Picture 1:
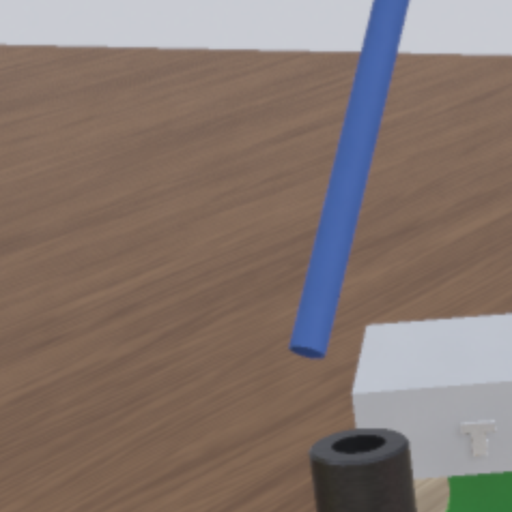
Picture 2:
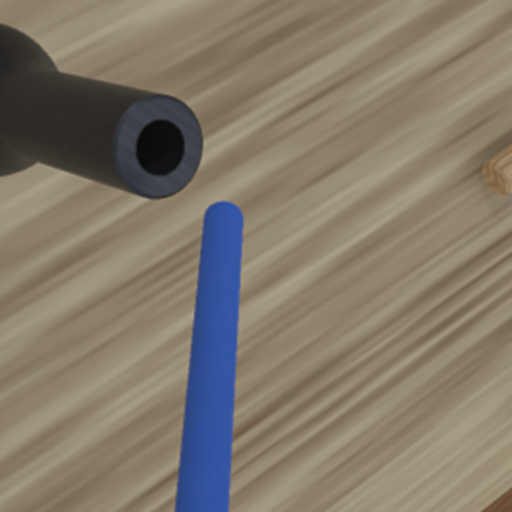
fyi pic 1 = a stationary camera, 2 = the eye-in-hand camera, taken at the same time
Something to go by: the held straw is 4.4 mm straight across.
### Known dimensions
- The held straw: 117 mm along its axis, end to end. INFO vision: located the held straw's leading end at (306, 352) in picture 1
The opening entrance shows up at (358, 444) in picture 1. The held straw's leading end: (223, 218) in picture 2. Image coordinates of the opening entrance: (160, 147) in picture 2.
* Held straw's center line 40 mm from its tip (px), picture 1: (379, 50)
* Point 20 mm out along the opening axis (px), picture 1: (339, 282)
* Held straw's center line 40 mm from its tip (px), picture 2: (207, 440)
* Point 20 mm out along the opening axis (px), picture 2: (259, 175)
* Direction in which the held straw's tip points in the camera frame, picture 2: [-0.04, -0.59, 0.81]
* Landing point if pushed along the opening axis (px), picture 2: (174, 202)
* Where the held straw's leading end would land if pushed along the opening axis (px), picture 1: (317, 435)

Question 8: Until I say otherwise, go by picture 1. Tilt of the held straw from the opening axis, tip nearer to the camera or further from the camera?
Nearer

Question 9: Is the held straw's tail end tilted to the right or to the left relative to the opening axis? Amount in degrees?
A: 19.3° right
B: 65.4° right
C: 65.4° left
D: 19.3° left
A

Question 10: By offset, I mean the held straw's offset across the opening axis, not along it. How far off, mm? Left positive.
4.7 mm

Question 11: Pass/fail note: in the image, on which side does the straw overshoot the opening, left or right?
Left

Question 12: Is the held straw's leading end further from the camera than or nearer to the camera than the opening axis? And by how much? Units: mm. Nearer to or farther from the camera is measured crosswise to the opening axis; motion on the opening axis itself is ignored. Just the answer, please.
Further, 4.7 mm

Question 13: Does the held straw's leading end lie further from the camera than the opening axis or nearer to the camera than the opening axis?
Further
